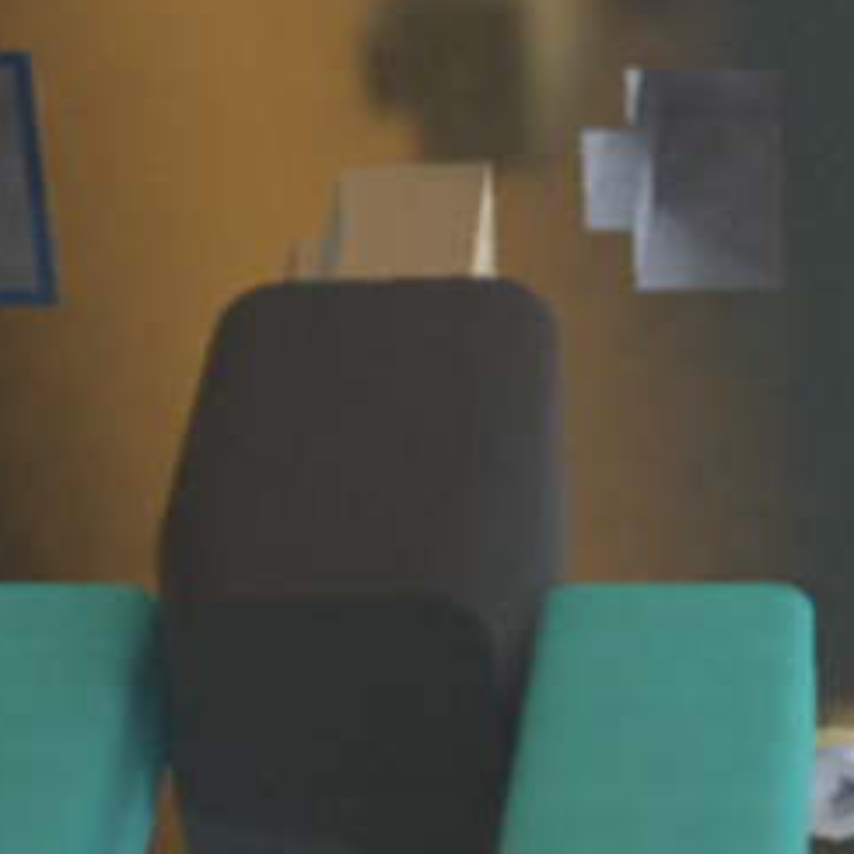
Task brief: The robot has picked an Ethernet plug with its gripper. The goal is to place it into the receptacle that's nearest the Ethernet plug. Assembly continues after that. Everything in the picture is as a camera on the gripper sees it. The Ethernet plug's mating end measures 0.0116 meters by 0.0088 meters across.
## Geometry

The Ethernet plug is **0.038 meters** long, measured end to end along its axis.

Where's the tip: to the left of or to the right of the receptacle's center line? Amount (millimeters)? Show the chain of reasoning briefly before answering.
Tip at (421, 281), receptacle at (706, 180)
Gap along the axis ≈ 8.4 mm
Pushed straight in, it lands at (445, 179)
Its miss has a component of 257.3 px left
Scale that way ≈ 21.5 px/mm
Offset = 257.3 / 21.5 = 12.0 mm
So: 12.0 mm left

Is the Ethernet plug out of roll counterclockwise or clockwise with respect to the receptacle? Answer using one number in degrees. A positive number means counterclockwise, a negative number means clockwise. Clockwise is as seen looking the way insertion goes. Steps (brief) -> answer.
Across its tip, its midline runs from (322, 284) to (519, 278)
Matched to the receptacle, that would run from (322, 284) to (519, 278)
So it's rolled about 0°
So: 0

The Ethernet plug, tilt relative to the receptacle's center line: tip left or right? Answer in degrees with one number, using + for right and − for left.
-2

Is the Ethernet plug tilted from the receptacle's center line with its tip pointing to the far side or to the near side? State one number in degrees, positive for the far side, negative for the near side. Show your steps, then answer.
Tip at (421, 281)
30 mm back along its center line: (359, 637)
If it were straight, that would be at (315, 722)
The difference has a component of 85.8 px to the near side
At about 20.88 px/mm, that's 85.8 / 20.88 = 4.1 mm
Its back end leans asin(4.1 / 30) = 8° that way, so its tip points to the far side
So: 8

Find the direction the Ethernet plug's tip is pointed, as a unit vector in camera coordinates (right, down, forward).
[-0.06, -0.30, 0.95]

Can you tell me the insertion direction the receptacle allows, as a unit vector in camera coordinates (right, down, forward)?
[0.00, -0.41, 0.91]
